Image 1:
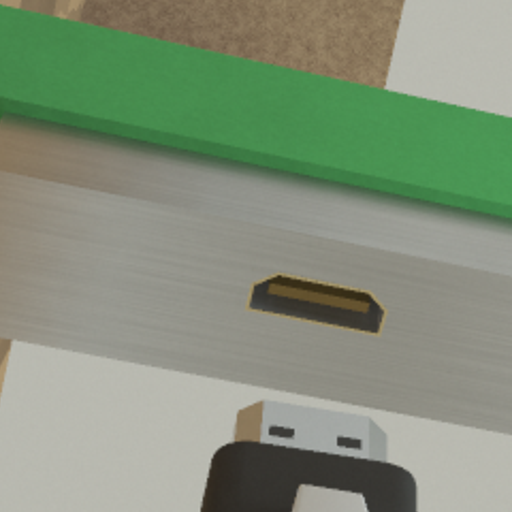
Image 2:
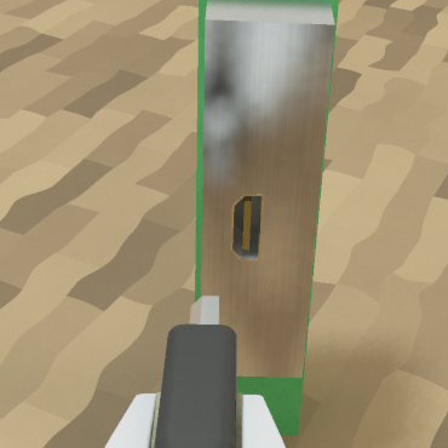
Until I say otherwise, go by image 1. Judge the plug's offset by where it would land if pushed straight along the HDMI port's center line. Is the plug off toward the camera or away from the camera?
toward the camera
